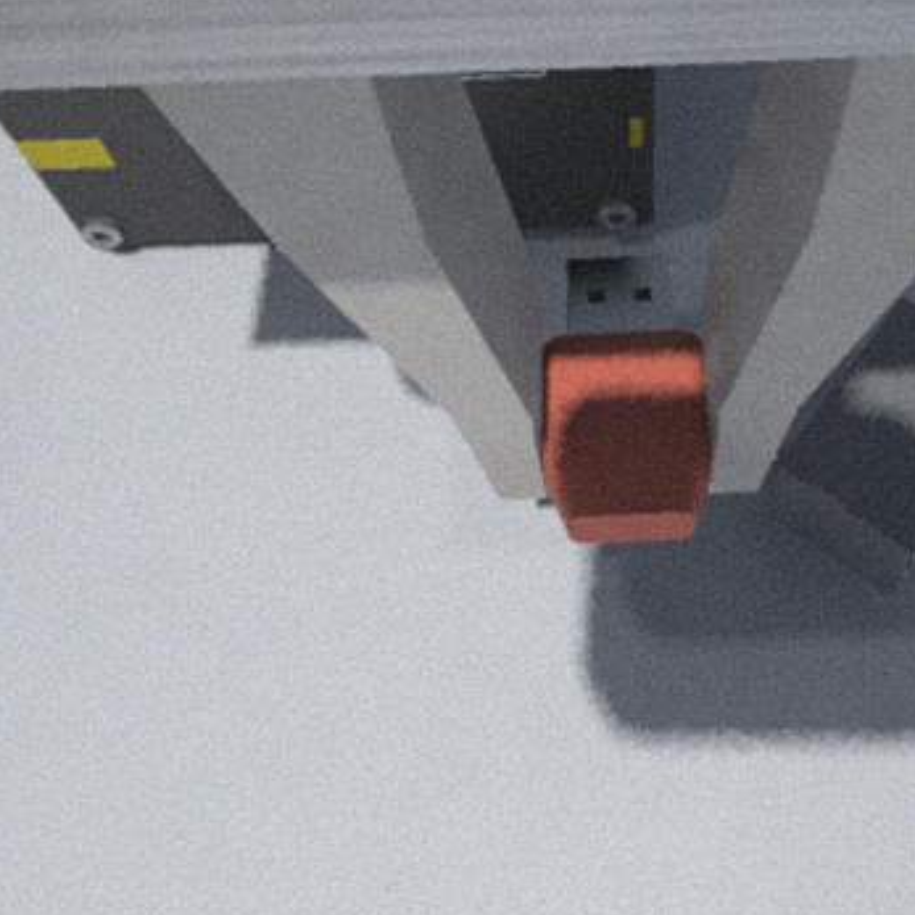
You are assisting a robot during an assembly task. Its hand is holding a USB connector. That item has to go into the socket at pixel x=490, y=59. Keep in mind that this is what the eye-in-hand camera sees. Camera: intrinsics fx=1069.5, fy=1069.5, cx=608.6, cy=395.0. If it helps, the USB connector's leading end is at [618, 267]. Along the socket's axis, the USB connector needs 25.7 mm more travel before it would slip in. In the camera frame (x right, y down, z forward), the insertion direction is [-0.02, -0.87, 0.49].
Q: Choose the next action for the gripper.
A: Move the USB connector 15.4 mm left and 7.4 mm closer to the camera. Then push it straight in.

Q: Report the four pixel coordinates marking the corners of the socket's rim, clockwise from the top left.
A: [435, 44], [540, 40], [543, 73], [442, 76]

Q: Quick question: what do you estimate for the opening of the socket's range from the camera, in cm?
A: 13.8 cm

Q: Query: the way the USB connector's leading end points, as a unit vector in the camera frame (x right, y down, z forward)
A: [-0.03, -0.86, 0.50]

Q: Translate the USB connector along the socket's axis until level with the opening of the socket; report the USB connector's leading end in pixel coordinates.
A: [612, 105]
